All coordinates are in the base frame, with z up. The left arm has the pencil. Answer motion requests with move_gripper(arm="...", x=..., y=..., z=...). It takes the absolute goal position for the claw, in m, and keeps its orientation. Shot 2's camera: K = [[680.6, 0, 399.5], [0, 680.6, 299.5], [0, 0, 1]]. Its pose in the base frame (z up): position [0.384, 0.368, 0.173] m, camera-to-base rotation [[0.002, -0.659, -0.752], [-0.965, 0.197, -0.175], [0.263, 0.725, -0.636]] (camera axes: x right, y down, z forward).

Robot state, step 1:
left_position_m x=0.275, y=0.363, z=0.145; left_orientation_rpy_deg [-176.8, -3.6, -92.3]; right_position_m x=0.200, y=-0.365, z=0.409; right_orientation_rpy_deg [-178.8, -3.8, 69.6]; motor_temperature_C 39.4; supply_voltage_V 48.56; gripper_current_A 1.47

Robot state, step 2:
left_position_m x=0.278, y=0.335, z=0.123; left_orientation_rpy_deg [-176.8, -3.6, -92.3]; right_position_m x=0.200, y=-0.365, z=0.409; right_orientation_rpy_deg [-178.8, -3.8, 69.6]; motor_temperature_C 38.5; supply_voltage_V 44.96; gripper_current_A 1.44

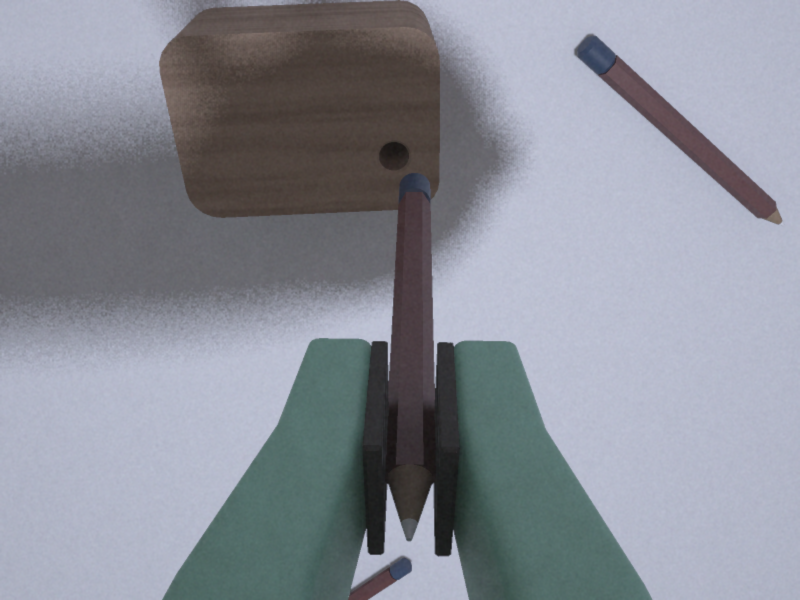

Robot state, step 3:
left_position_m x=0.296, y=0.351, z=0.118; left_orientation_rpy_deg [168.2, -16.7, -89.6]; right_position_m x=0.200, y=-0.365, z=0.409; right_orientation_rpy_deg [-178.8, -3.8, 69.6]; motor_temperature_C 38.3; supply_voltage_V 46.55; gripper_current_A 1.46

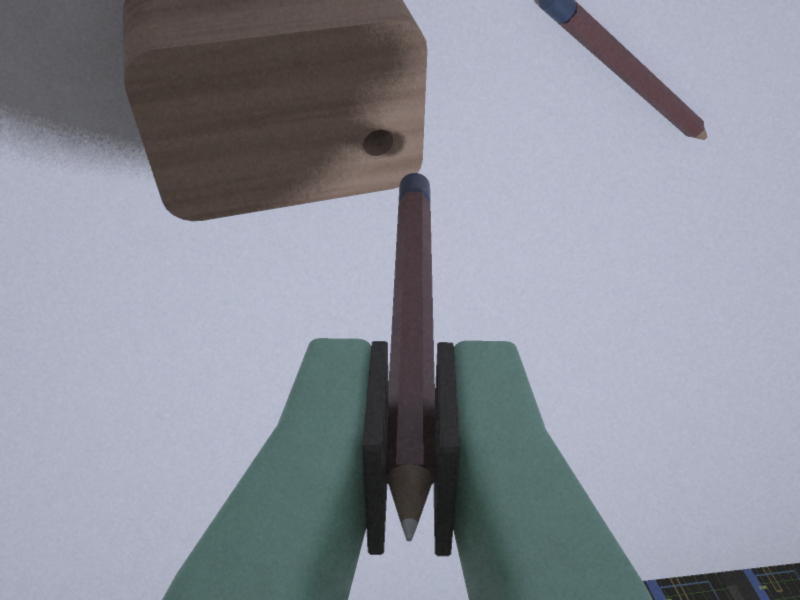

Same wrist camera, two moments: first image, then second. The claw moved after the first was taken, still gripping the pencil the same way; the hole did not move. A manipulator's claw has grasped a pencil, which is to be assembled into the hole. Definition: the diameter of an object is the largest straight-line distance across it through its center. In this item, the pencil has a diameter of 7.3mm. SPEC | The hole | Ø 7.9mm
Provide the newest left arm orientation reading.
[168.2, -16.7, -89.6]
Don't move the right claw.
move_gripper(arm="right", x=0.200, y=-0.365, z=0.409)
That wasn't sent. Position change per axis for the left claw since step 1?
x=0.021, y=-0.012, z=-0.027
